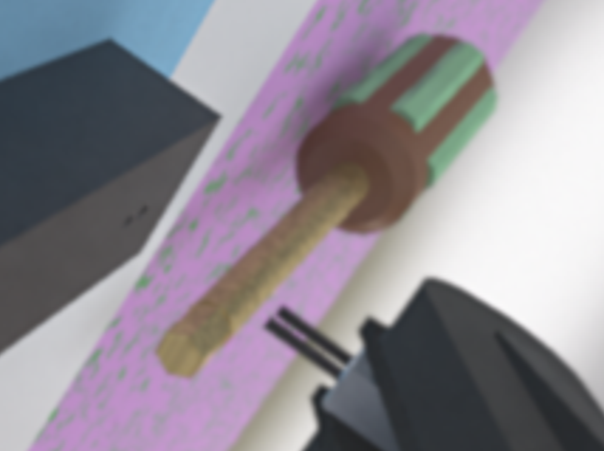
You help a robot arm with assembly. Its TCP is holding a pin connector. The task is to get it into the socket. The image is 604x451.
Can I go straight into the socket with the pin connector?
Yes. It's lined up and straight, so guide it straight in.

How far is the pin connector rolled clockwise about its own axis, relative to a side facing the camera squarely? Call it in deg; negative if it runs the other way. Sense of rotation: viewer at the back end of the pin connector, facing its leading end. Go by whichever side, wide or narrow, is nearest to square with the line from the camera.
-27

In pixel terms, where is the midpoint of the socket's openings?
(135,216)

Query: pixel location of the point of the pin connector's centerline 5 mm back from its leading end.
(332,359)

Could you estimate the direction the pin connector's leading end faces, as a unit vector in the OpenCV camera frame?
[-0.79, -0.57, 0.21]

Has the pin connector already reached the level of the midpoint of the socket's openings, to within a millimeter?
no

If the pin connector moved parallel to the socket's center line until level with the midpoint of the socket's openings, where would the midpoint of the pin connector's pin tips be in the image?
(135,216)

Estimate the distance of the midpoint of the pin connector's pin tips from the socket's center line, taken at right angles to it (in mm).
0.1 mm
